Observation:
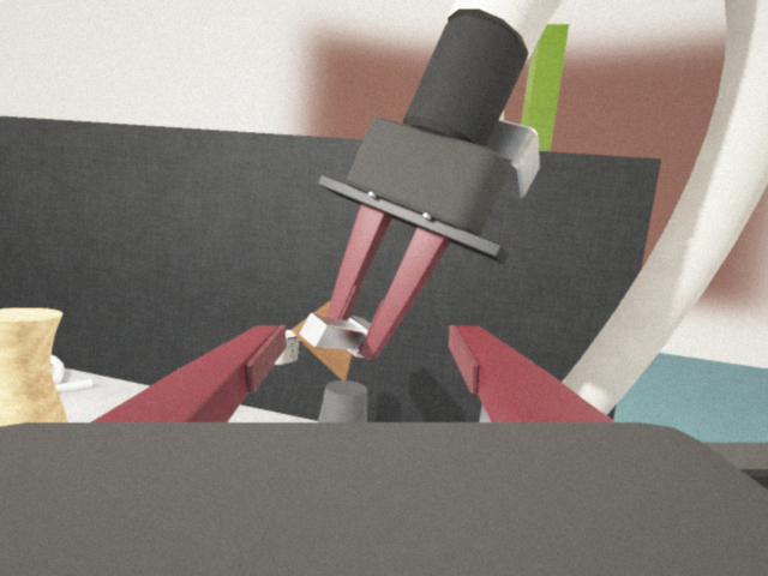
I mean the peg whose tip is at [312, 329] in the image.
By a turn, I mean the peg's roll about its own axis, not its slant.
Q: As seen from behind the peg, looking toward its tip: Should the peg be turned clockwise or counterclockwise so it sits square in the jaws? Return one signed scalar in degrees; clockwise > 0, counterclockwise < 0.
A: 4.6
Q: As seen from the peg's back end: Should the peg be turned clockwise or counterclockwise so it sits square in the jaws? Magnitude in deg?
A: 4.6° clockwise
